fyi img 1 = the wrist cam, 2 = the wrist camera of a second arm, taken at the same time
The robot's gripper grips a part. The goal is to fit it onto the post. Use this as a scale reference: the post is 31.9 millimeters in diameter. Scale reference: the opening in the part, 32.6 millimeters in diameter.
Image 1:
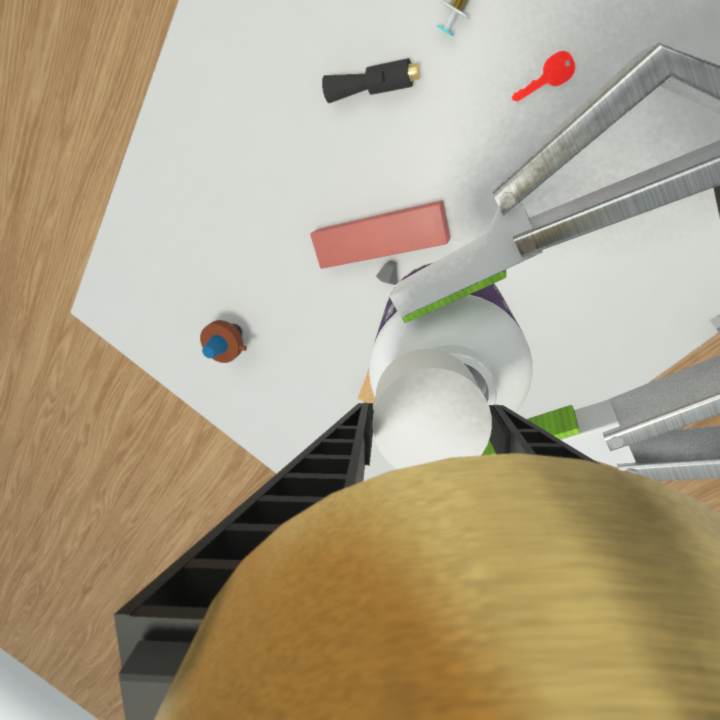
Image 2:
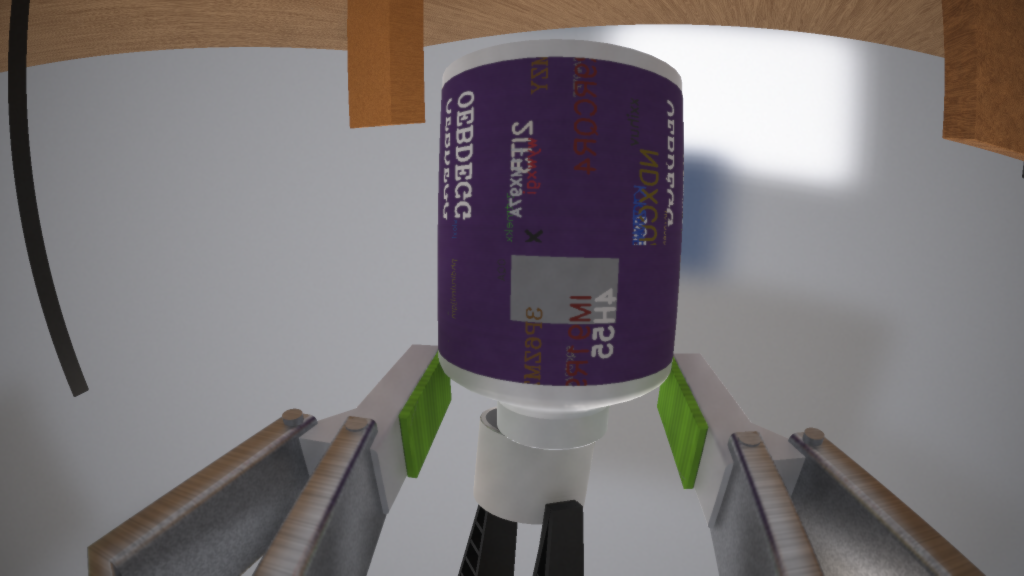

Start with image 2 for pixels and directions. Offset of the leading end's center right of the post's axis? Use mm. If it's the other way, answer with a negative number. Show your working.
Leading end at (538, 421), post at (552, 425)
Gap along the axis ≈ 2.6 mm
Pushed straight on, it lands at (539, 413)
Its miss has a component of 13.6 px left
Scale that way ≈ 3.38 px/mm
Offset = 13.6 / 3.38 = 4.0 mm
=> -4.0
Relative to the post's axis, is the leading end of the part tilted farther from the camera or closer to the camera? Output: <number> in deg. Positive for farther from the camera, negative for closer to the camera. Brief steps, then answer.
Leading end at (538, 421)
20 mm back along its center line: (531, 479)
If it were straight, that would be at (536, 476)
The difference has a component of 3.7 px closer to the camera
At about 1.6 px/mm, that's 3.7 / 1.6 = 2.3 mm
Its tail end leans asin(2.3 / 20) = 7° that way, so its leading end points farther from the camera
=> 7
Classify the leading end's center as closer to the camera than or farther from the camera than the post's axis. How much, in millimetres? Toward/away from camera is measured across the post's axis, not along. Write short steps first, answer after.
Image 2: leading end at (538, 421), post at (552, 425)
Image 1: leading end at (426, 397), post at (451, 395)
Let g be the gap along the axis, d the offset away from image 2's camera, and s the offset to the right in image 2
s ≈ -4.0 mm
In image 2 it looks -1.0 mm out along the axis: 0.91 g - 0.42 d - 0.01 s = -1.0
In image 1 it looks -8.8 mm across the axis (right is positive): -0.94 d + 0.34 s = -8.8
Solving: g = 2.5 mm, d = 7.9 mm
=> 7.9 mm farther
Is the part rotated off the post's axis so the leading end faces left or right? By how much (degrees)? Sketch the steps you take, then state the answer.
Leading end at (538, 421)
20 mm back along its center line: (531, 479)
If it were straight, that would be at (536, 476)
The difference has a component of 4.8 px left
At about 3.13 px/mm, that's 4.8 / 3.13 = 1.5 mm
Its tail end leans asin(1.5 / 20) = 4° that way, so its leading end points right
=> 4° right
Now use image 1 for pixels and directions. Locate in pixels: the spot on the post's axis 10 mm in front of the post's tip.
(452, 408)
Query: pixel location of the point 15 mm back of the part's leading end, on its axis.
(429, 412)
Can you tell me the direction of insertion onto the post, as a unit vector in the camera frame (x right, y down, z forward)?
[0.13, -0.36, 0.93]
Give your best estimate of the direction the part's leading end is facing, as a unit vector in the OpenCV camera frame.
[0.06, -0.24, 0.97]
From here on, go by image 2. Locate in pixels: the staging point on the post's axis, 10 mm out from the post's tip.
(550, 455)
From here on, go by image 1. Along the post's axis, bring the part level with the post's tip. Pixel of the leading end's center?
(426, 394)
